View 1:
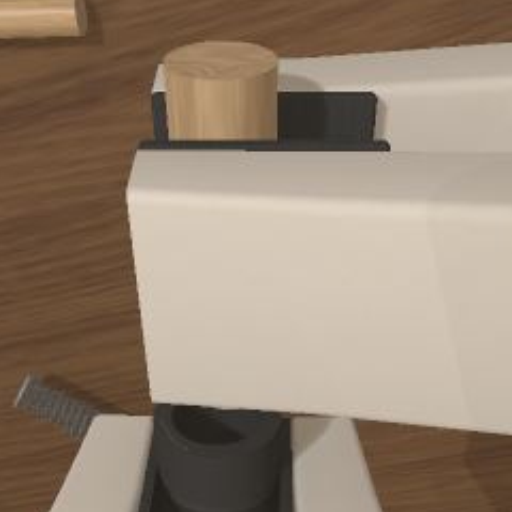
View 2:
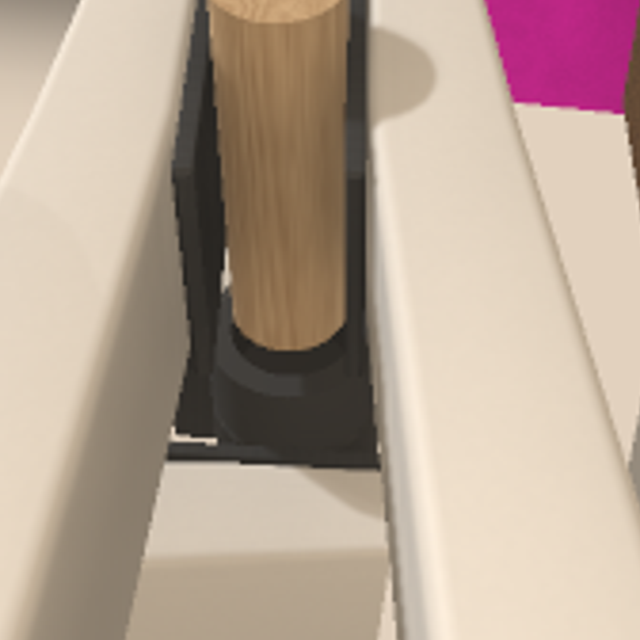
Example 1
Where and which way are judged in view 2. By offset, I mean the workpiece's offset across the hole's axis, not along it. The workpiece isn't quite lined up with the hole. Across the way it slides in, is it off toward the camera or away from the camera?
toward
